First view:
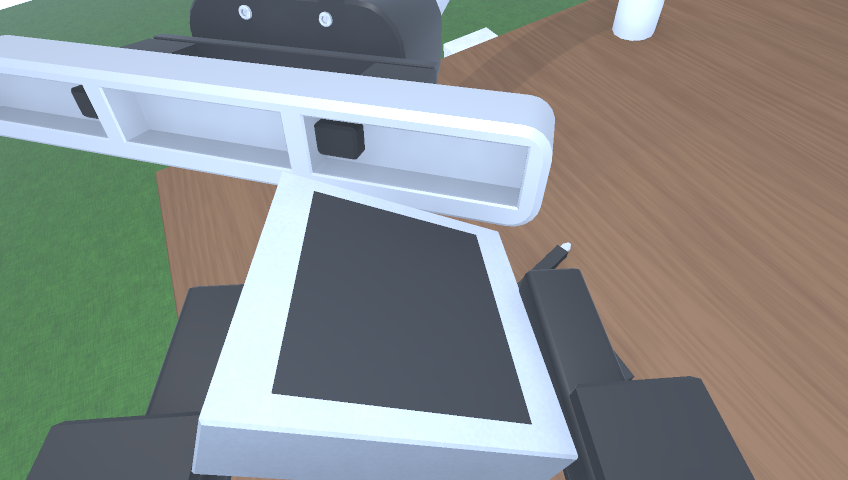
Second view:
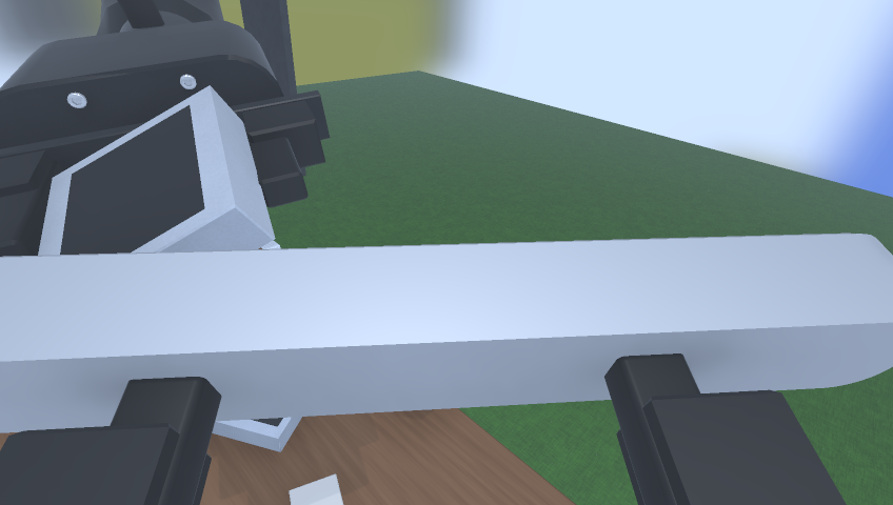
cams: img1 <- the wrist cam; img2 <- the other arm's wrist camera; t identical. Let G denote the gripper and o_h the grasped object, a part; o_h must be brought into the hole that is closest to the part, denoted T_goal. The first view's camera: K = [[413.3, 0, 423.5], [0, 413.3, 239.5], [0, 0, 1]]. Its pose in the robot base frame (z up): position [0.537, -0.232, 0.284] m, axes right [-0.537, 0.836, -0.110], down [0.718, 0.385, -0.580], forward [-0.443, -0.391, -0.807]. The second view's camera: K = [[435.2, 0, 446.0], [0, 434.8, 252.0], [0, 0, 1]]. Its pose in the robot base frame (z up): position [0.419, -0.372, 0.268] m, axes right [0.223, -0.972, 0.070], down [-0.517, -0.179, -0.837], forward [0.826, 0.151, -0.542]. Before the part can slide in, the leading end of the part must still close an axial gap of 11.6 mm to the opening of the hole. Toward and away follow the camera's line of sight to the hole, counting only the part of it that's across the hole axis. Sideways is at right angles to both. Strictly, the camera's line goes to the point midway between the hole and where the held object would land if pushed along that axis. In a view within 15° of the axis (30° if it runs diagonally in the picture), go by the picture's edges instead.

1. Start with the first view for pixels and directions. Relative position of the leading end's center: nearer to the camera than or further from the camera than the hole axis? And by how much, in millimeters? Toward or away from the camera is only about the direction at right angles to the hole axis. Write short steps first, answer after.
The first view: leading end at (389, 225), hole at (408, 162)
The second view: leading end at (156, 282), hole at (97, 289)
Let g be the gap along the axis, d the offset away from the first view's camera, and s the offset to the right in the first view
s ≈ 4.4 mm
In the first view it looks 17.1 mm out along the axis: 0.54 g + 0.84 d - 0.03 s = 17.1
In the second view it looks 5.7 mm out along the axis: 0.87 g - 0.19 d - 0.45 s = 5.7
Solving: g = 11.7 mm, d = 13.0 mm
Answer: Further, 13.0 mm
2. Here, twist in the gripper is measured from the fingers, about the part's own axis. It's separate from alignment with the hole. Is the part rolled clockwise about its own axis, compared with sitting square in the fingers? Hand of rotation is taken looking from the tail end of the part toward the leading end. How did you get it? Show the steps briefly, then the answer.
Across its leading end, its midline runs from (279, 197) to (483, 250)
Square in the fingers, that would run from (279, 230) to (494, 221)
So it's rolled about 21° clockwise
Answer: Yes
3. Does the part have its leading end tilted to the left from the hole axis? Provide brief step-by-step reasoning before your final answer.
Leading end at (389, 225)
50 mm back along its center line: (396, 396)
If it were straight, that would be at (297, 385)
The difference has a component of 88.9 px to the right
At about 5.53 px/mm, that's 88.9 / 5.53 = 16.1 mm
Its tail end leans asin(16.1 / 50) = 19° that way, so its leading end points to the left
Answer: Yes
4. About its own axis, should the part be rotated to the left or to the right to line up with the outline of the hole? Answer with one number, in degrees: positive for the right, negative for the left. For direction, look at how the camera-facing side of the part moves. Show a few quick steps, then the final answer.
Across its leading end, its midline runs from (279, 197) to (483, 250)
Matched to the hole, that would run from (279, 230) to (494, 221)
So it's rolled about 21° to the right
Answer: -21
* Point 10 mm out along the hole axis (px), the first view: (397, 180)
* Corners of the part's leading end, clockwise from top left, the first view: (284, 172), (495, 231), (472, 268), (274, 219)
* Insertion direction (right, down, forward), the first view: [0.27, -0.60, 0.75]
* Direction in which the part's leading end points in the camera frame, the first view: [-0.09, -0.64, 0.77]
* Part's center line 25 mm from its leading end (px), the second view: (154, 218)
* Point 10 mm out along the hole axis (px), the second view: (117, 253)
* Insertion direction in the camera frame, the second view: [0.07, 0.76, -0.64]
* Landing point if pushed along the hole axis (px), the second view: (139, 322)
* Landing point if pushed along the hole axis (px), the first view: (402, 203)
